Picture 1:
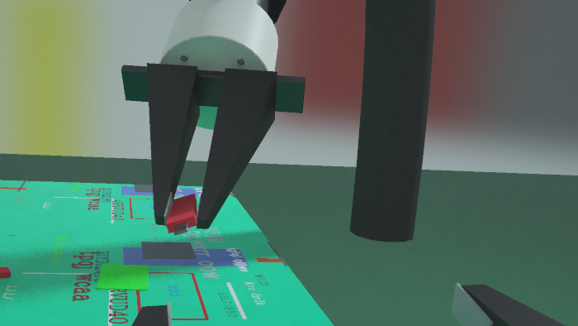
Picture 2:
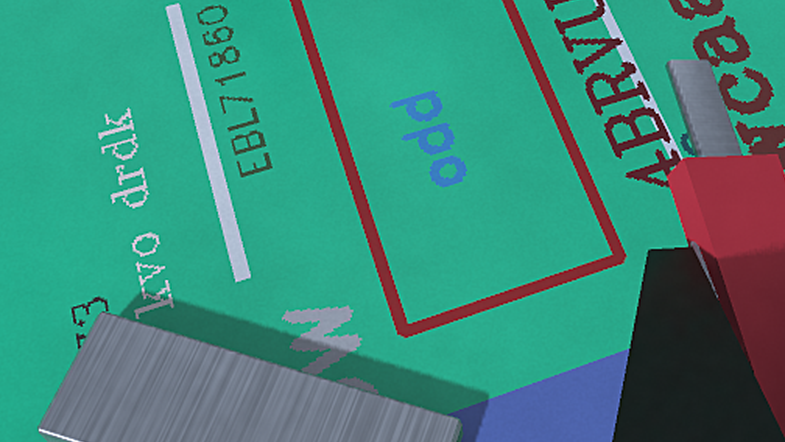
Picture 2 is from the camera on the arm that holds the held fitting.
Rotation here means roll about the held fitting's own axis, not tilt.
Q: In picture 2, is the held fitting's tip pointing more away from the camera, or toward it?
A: Away
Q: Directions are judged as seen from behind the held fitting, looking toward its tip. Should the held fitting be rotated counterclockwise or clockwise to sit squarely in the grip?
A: Counterclockwise
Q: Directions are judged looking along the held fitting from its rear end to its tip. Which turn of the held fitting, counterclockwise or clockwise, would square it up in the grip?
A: Counterclockwise
